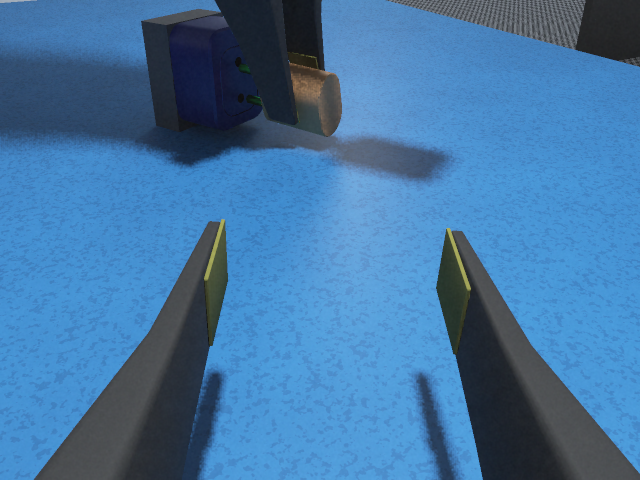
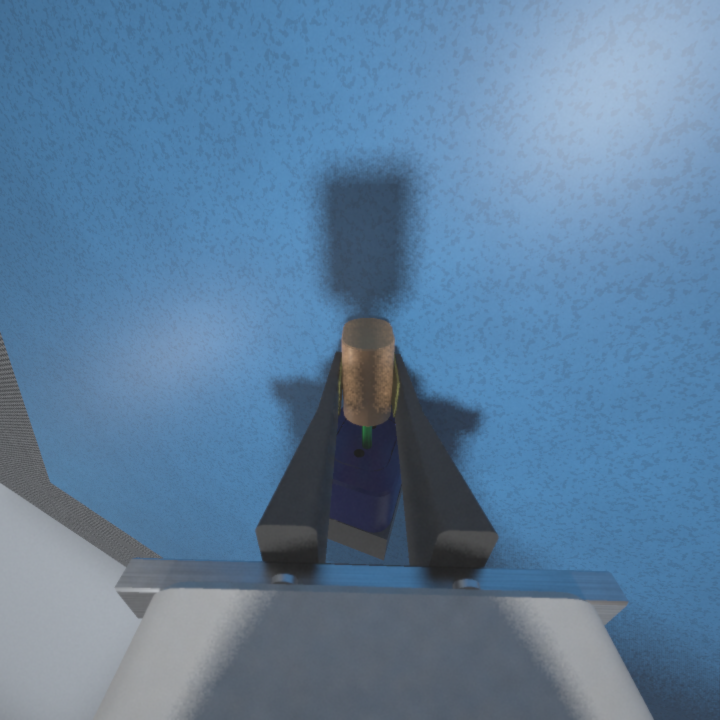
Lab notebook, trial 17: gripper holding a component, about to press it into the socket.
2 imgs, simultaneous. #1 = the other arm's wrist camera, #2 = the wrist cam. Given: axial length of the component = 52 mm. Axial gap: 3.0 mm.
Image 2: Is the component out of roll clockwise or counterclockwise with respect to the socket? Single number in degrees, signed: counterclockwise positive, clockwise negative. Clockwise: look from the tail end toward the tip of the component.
19

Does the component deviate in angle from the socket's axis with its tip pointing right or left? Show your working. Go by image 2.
Tip at [366, 432]
50 mm back along its center line: [367, 336]
If it were straight, that would be at [372, 341]
The difference has a component of 5.1 px left
At about 2.5 px/mm, that's 5.1 / 2.5 = 2.0 mm
Its tail end leans asin(2.0 / 50) = 2° that way, so its tip points right
So: Right

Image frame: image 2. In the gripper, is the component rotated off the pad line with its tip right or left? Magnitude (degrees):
Right, 2°

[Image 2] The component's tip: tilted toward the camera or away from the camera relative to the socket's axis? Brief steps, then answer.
If it were straight, the component would be seen about 44° from end-on
It's seen about 49° from end-on
Its tail end leans 49 - 44 = 5° away from the camera, so its tip points toward the camera
So: Toward

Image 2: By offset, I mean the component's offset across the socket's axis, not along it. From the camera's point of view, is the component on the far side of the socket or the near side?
The far side

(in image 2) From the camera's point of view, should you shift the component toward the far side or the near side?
The near side
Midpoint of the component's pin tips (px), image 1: [244, 83]
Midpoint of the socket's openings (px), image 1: [239, 80]
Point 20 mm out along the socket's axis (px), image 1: [269, 86]
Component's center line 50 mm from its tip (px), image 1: [327, 105]
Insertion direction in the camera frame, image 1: [-0.83, -0.29, 0.49]
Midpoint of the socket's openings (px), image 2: [365, 438]
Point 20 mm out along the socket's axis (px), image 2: [367, 407]
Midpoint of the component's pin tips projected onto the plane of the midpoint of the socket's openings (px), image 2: [366, 437]
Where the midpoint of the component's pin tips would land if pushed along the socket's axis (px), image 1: [239, 82]

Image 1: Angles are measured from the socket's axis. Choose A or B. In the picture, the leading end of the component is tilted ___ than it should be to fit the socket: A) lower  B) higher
B
